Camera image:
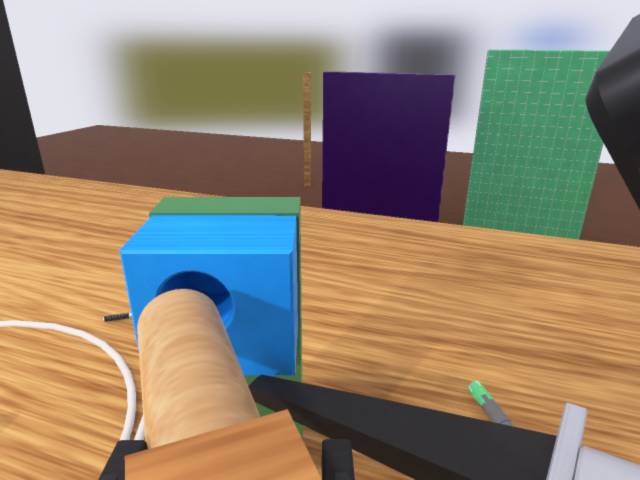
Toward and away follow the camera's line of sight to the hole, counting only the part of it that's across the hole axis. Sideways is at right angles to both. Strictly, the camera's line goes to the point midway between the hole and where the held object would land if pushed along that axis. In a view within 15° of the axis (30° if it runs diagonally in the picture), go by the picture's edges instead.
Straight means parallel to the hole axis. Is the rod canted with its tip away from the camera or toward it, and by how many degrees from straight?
Tip away from the camera, 12°
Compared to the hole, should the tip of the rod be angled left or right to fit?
Right.
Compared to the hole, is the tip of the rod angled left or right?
Left.
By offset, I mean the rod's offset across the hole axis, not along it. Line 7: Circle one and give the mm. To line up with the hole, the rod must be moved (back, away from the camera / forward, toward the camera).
Back, away from the camera, 2 mm
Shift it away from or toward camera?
Away
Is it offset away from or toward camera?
Toward
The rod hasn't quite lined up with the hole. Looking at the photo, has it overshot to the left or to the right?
It has overshot to the left.
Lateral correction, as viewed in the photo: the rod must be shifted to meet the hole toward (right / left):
Right
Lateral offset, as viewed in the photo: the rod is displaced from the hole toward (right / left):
Left
